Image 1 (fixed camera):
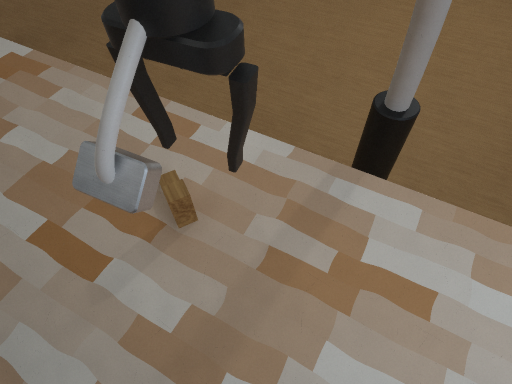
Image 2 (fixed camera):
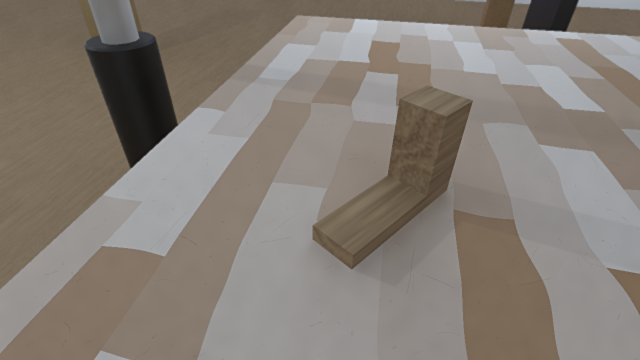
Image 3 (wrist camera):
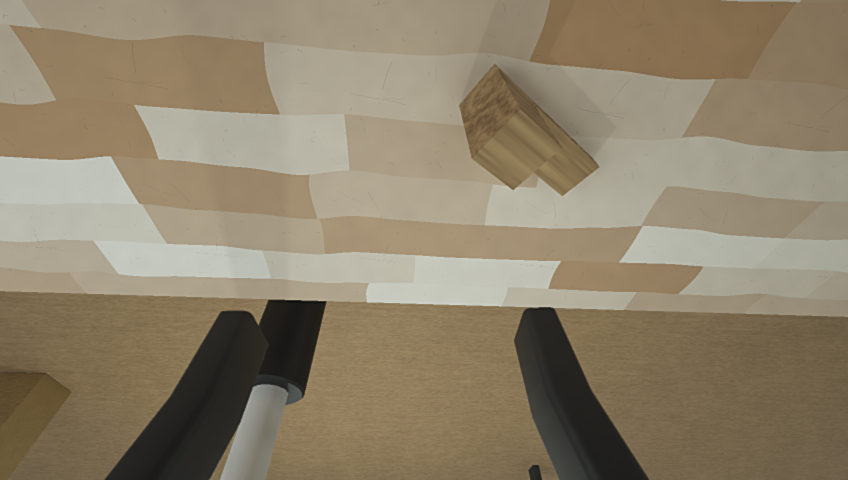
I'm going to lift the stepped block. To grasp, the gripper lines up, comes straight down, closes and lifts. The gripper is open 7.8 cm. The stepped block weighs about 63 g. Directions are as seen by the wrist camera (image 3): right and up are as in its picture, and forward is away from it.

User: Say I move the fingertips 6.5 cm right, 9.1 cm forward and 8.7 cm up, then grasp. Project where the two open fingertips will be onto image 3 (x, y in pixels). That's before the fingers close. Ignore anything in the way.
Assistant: (451, 133) and (588, 132)

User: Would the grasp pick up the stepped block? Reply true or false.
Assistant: true

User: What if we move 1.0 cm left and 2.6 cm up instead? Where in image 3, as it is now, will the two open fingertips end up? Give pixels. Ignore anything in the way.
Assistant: (228, 244) and (486, 242)

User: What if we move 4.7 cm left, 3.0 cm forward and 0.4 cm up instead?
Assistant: (176, 298) and (377, 296)
